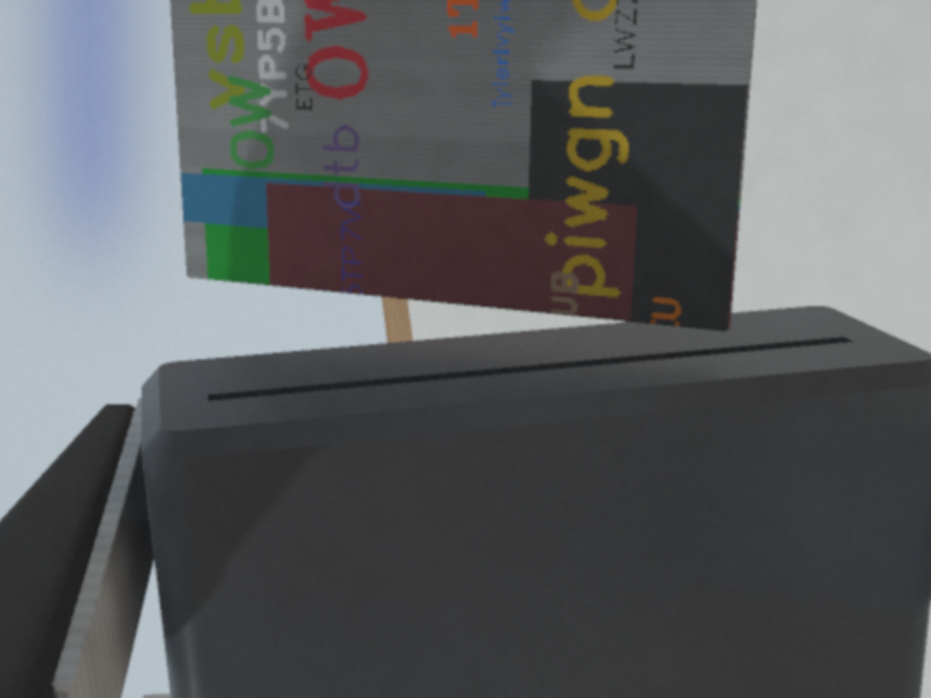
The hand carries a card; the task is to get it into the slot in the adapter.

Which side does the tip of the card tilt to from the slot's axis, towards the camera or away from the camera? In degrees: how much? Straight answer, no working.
1° towards
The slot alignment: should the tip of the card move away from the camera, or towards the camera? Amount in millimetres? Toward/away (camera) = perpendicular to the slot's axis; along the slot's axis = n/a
12.4 mm towards
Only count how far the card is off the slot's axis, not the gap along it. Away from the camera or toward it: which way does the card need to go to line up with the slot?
toward
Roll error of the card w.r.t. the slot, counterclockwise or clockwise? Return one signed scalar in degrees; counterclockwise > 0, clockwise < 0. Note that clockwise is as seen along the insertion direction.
-36
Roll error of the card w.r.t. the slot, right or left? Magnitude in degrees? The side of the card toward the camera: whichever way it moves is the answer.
36° left
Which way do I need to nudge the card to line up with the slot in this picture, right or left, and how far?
Right, 9.0 mm
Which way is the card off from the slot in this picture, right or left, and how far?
Left, 9.0 mm
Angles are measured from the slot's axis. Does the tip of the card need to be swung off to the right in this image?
Yes.
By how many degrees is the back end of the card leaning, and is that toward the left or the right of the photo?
2°, toward the right.
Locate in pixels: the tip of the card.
(434, 301)
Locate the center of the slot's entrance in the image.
(539, 367)
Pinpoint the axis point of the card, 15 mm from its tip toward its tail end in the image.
(435, 132)
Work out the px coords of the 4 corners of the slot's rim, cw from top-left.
(212, 394), (839, 336), (850, 342), (213, 400)
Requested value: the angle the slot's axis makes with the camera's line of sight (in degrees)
74
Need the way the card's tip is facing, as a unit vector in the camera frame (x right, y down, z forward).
[0.01, 0.94, 0.35]
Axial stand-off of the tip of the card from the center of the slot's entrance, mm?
3.0 mm
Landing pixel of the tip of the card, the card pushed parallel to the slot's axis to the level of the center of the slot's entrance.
(435, 334)
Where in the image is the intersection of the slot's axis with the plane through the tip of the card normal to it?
(539, 331)
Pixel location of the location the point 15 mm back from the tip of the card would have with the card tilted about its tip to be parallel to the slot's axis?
(428, 133)
